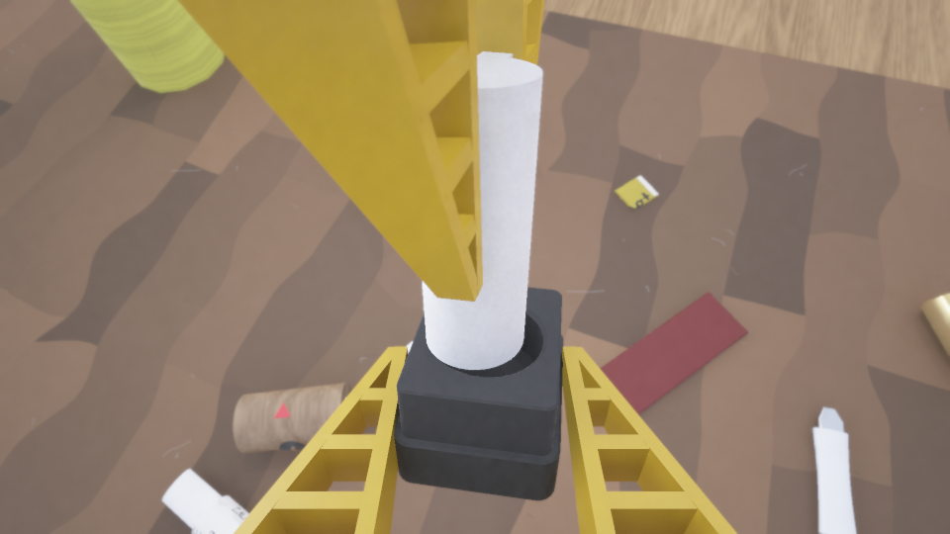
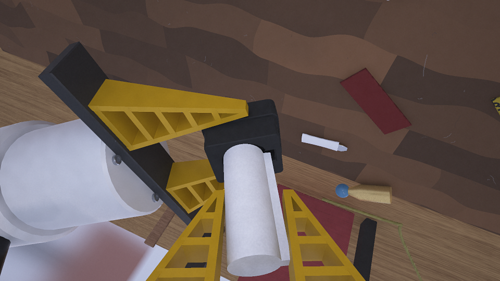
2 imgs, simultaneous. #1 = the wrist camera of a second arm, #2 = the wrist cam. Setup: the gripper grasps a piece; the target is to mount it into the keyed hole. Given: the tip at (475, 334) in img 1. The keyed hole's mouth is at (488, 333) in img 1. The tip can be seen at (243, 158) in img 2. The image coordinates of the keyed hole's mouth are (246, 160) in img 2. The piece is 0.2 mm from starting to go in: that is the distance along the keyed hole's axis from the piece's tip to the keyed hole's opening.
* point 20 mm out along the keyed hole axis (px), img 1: (490, 245)
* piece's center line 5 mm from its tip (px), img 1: (475, 314)
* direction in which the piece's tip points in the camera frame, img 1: [-0.01, 0.83, 0.56]
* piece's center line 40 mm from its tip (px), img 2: (252, 241)
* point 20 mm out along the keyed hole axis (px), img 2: (250, 196)
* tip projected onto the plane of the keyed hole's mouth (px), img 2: (243, 157)
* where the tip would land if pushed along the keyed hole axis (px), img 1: (475, 335)

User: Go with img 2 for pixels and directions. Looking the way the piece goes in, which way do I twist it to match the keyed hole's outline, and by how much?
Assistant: Counterclockwise, 8.2°

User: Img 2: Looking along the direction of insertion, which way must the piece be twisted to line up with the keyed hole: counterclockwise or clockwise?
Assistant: counterclockwise

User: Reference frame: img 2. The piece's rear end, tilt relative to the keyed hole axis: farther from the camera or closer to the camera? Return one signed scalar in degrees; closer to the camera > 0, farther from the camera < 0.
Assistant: +0.1

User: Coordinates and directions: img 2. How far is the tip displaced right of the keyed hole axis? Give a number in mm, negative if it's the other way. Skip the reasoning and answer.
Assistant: -1.1

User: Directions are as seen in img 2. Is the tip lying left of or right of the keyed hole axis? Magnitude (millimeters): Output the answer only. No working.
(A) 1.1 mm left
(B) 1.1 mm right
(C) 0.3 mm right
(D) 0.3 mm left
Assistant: A

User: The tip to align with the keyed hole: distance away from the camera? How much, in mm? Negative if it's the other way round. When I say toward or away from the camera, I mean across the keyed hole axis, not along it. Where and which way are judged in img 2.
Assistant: +2.4

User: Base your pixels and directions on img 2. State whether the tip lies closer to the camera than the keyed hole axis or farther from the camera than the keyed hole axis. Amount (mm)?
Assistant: closer, 2.4 mm

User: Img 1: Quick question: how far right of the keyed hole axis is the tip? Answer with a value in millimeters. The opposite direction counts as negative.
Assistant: -2.6

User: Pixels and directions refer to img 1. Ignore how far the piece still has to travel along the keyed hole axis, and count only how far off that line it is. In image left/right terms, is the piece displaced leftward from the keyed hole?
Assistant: Yes
